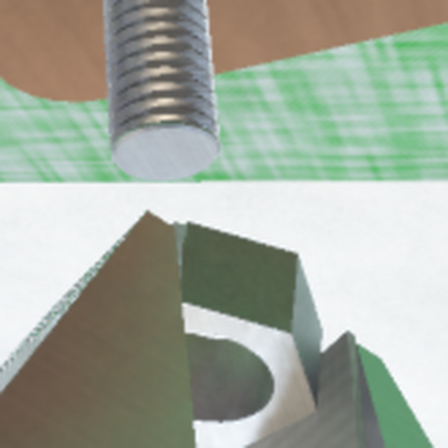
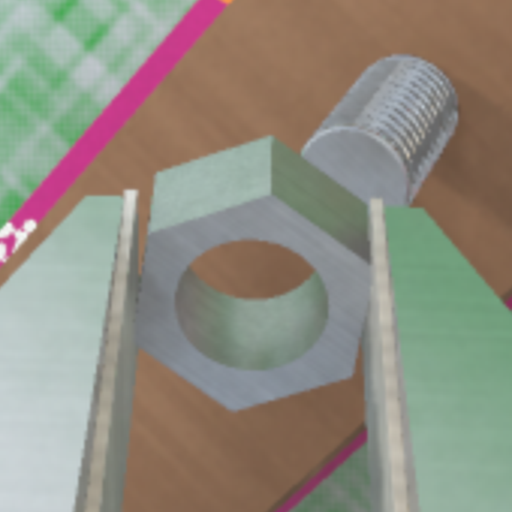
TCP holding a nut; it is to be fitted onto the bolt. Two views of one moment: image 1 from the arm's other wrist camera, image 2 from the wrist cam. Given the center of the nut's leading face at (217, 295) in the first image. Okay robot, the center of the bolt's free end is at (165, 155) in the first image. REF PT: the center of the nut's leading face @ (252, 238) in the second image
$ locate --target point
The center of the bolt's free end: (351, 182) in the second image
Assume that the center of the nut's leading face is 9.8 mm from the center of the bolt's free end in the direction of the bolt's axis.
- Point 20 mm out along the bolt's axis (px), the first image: (186, 440)
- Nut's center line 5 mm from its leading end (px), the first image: (208, 356)
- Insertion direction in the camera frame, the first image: [-0.05, -0.79, 0.61]
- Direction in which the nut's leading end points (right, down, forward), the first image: [0.16, -0.58, 0.79]
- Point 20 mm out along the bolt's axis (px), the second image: (249, 327)
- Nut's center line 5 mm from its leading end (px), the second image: (251, 287)
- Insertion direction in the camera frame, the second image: [0.39, -0.21, 0.90]
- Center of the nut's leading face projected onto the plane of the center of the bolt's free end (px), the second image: (302, 175)
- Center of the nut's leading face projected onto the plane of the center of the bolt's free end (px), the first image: (205, 165)

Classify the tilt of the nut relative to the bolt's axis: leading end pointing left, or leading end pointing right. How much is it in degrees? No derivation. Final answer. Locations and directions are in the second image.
Left, 19 degrees

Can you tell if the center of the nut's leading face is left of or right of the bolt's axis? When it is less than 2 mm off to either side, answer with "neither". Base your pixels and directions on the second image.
Left

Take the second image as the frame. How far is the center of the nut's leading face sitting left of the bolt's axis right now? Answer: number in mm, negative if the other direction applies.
3.4

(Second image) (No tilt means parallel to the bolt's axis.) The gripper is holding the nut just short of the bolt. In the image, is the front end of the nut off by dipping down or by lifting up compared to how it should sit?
up

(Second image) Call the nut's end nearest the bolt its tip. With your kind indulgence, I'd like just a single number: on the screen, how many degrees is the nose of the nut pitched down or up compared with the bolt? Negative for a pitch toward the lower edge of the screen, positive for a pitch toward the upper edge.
+7°
